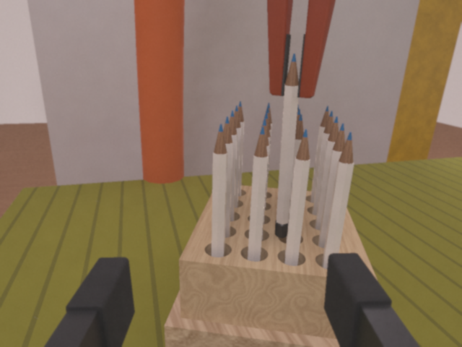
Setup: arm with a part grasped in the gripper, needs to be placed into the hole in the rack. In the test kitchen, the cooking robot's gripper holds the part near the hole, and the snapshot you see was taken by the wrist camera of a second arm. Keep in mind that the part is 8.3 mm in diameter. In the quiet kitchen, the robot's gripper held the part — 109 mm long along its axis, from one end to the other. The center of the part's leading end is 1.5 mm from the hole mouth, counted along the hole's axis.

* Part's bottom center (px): (281, 235)
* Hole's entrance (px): (290, 238)
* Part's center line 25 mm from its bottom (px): (283, 201)
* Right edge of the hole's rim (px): (303, 239)
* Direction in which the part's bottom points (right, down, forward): [0.01, 0.90, 0.43]
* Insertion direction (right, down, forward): [-0.03, 0.94, 0.35]
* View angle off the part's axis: 54.2°
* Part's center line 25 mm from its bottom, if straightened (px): (284, 199)
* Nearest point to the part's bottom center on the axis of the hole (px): (290, 235)

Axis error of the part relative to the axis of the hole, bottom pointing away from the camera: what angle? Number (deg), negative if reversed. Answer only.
+5.7

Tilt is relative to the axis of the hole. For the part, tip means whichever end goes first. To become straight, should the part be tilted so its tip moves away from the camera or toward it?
It should be tilted so its tip moves toward the camera.

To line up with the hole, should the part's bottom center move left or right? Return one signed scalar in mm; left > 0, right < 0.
-6

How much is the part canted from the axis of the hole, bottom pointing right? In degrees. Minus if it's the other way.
+1.1
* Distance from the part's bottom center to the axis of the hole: 6 mm
